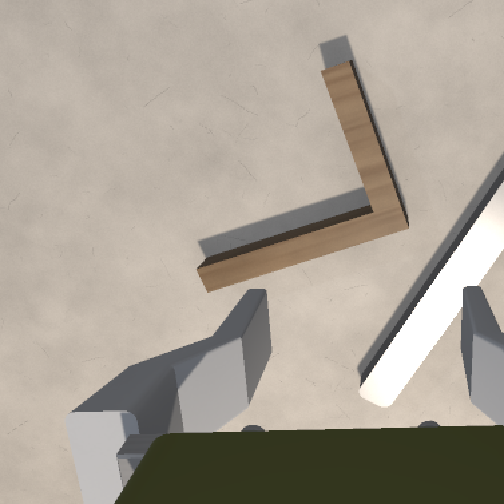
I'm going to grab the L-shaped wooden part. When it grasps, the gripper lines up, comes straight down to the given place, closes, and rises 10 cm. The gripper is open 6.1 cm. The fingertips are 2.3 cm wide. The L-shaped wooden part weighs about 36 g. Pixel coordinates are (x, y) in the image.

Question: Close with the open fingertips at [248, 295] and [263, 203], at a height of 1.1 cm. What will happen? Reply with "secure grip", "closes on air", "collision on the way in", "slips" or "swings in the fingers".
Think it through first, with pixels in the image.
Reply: Way in: clear.
The fingers overlap it by 0.7 cm from their tips.
Width at the pads: 2.9 cm
Once gripped, the pads press on it head-on.
Weight: about 36 g
Center of mass: [327, 202], 5.8 cm horizontally from the middle of where it's gripped
The pads can hold that.
Answer: secure grip
